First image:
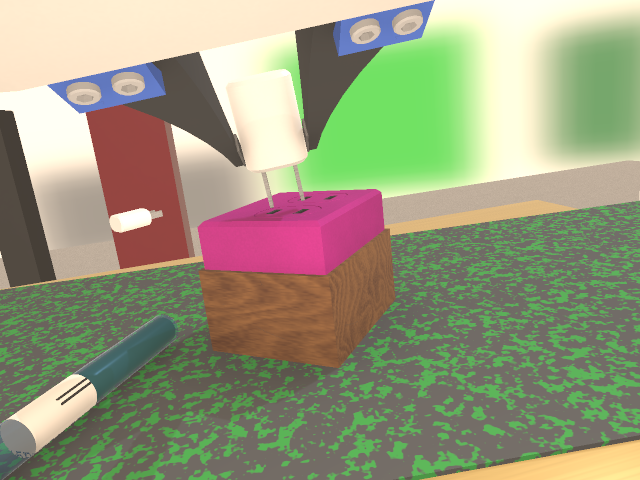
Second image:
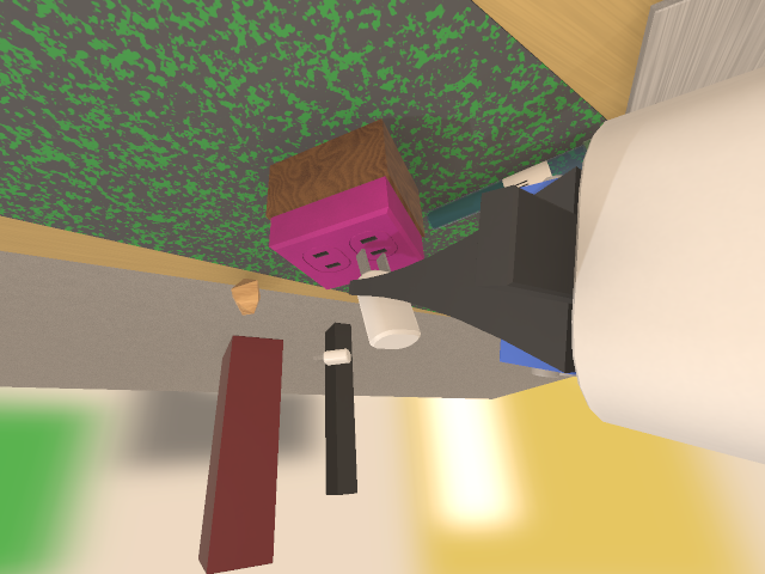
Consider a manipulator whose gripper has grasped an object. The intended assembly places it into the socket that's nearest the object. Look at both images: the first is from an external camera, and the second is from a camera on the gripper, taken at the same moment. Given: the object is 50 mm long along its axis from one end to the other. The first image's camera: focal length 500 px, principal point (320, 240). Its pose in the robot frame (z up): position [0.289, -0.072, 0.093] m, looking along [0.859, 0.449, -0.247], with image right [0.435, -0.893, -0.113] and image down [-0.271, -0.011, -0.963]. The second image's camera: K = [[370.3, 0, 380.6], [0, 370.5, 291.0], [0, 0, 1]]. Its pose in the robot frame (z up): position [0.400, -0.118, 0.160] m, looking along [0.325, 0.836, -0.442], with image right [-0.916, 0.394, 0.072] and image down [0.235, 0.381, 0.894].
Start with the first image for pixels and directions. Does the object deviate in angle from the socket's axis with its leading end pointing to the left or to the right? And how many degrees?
right, 6°
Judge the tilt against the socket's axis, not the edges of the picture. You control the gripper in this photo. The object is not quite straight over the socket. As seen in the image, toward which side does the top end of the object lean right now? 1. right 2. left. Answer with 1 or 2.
2
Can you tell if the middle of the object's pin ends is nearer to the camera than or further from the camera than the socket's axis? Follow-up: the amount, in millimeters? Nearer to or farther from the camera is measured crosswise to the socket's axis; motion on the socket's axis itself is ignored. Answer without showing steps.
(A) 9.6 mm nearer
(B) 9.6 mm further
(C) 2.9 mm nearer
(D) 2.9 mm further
D
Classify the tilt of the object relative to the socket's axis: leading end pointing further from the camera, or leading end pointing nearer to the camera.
further
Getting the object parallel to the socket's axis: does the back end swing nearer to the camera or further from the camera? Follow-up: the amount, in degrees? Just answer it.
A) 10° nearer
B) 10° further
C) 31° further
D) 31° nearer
B
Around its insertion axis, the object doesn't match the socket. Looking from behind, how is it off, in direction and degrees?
Counter-clockwise by 32°
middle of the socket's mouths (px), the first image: (287, 211)
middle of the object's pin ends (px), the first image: (287, 202)
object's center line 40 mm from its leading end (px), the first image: (263, 103)
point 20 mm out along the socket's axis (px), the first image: (281, 161)
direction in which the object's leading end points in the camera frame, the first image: [0.19, 0.89, 0.41]
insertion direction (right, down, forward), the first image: [0.11, 0.96, 0.25]
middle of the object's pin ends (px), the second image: (370, 254)
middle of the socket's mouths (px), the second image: (373, 246)
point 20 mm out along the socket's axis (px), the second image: (376, 280)
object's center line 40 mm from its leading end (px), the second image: (390, 322)
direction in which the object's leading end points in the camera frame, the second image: [-0.25, -0.83, 0.50]
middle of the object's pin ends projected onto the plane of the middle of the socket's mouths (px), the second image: (370, 248)
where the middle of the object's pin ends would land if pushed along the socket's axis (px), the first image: (288, 210)
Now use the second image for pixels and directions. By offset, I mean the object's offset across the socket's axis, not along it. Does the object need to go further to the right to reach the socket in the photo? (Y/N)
Y
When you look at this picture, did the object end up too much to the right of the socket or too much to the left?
left
